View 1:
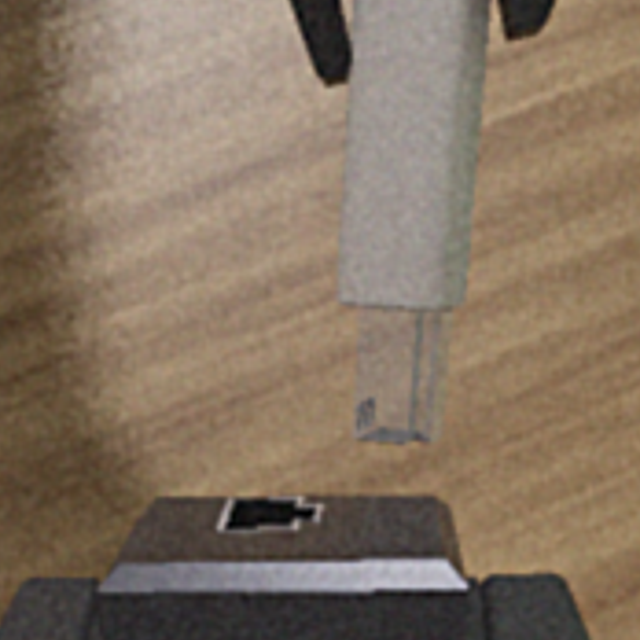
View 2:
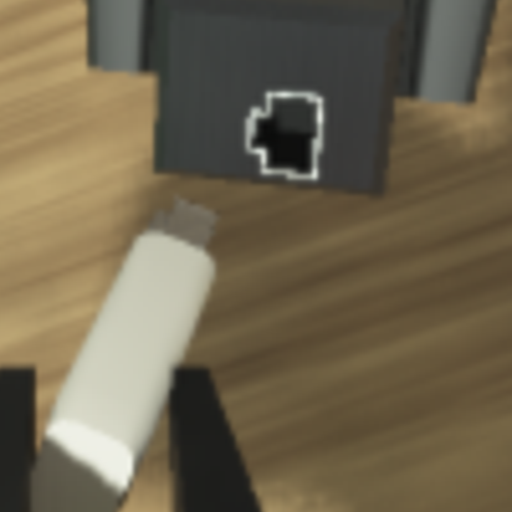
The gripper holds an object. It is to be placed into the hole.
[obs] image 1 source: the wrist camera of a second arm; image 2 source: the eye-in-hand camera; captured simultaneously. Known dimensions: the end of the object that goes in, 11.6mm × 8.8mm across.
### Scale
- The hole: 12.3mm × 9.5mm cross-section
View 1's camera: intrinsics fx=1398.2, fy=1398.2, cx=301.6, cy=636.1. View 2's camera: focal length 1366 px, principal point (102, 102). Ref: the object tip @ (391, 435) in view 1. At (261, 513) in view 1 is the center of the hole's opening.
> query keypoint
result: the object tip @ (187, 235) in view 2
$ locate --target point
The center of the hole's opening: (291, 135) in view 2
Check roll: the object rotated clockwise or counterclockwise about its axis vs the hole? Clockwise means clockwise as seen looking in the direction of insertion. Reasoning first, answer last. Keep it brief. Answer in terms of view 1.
Across its tip, its midline runs from (356, 431) to (428, 439)
Matched to the hole, that would run from (354, 433) to (429, 438)
So it's rolled about 16° clockwise
So: Clockwise
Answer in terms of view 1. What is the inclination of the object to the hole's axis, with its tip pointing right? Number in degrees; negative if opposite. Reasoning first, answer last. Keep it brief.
Tip at (391, 435)
30 mm back along its center line: (412, 167)
If it were straight, that would be at (391, 167)
The difference has a component of 21.2 px right
At about 9.04 px/mm, that's 21.2 / 9.04 = 2.3 mm
Its back end leans asin(2.3 / 30) = 4° that way, so its tip points left
So: -4
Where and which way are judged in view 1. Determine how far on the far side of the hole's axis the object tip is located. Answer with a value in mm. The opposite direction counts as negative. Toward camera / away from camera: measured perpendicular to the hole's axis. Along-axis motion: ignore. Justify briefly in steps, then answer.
View 1: tip at (391, 435), hole at (261, 513)
View 2: tip at (187, 235), hole at (291, 135)
Let g be the gap along the axis, d the offset away from view 1's camera, and s the offset to the right in view 1
s ≈ 14.8 mm
In view 1 it looks 8.6 mm out along the axis: 0.97 g + 0.26 d - 0.01 s = 8.6
In view 2 it looks 18.1 mm out along the axis: 0.42 g + 0.9 d + 0.12 s = 18.1
Solving: g = 4.8 mm, d = 15.9 mm
So: +15.9
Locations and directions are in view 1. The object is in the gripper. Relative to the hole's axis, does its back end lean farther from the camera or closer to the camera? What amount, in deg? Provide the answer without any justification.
Farther, 3°
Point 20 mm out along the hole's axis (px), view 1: (255, 326)
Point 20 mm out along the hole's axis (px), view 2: (279, 195)
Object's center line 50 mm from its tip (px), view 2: (93, 446)
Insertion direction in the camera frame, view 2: [0.21, -0.39, 0.90]
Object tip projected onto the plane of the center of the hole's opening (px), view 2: (191, 220)
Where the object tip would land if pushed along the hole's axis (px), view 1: (391, 476)
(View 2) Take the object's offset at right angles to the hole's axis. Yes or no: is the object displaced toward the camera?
No
